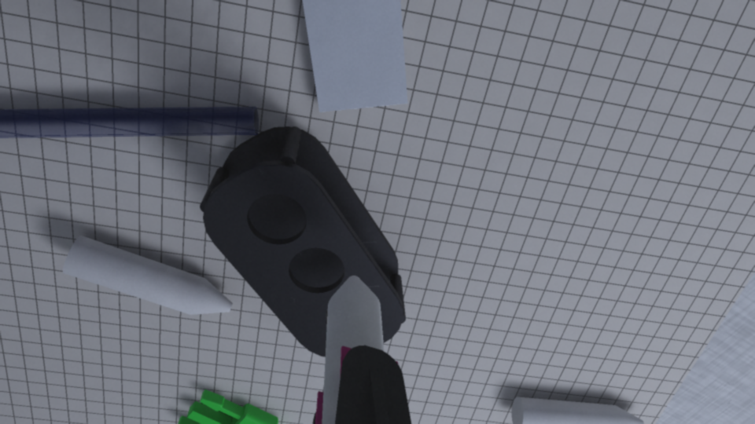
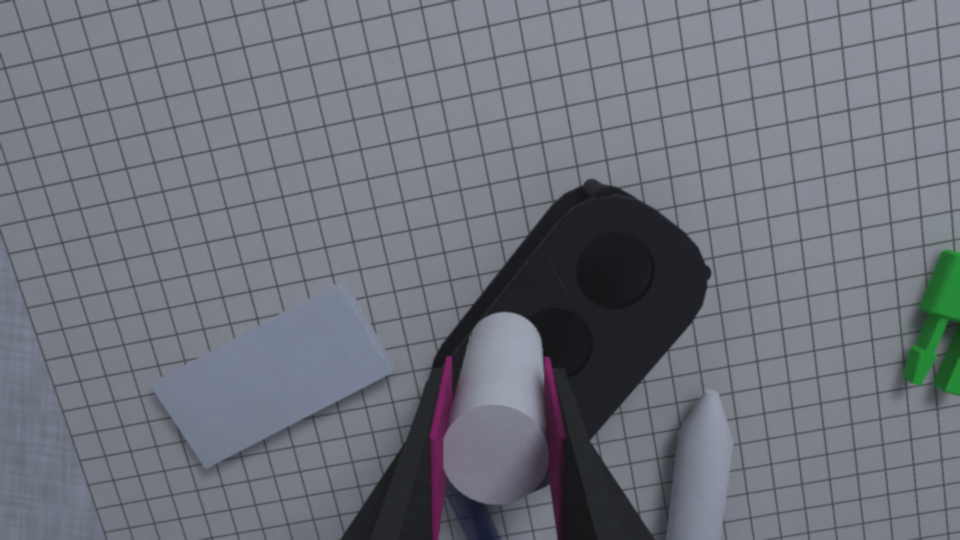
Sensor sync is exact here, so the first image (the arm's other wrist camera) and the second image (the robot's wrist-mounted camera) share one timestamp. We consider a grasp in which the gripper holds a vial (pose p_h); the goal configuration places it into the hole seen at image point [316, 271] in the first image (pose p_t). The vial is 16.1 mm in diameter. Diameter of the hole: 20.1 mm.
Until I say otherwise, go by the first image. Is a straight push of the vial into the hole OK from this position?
Not yet. Swing the vial's back end 2° to the far side, pivoting on its tip. Shift the vial 12.8 mm left and 9.1 mm to the far side. Then slide it straight in.
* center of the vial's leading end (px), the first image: [353, 280]
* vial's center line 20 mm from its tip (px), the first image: [354, 319]
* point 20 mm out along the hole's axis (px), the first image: [313, 307]
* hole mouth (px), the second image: [554, 344]
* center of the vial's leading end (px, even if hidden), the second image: [506, 328]
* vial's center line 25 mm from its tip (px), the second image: [503, 364]
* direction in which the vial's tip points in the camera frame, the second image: [0.06, -0.21, 0.98]
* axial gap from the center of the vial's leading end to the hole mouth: 16.7 mm
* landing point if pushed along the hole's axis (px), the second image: [506, 310]
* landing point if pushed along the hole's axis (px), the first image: [353, 251]
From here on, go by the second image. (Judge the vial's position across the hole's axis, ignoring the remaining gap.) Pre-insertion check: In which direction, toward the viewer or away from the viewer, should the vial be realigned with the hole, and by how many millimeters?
Away from the viewer, 11.2 mm
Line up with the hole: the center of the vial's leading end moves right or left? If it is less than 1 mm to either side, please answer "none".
right
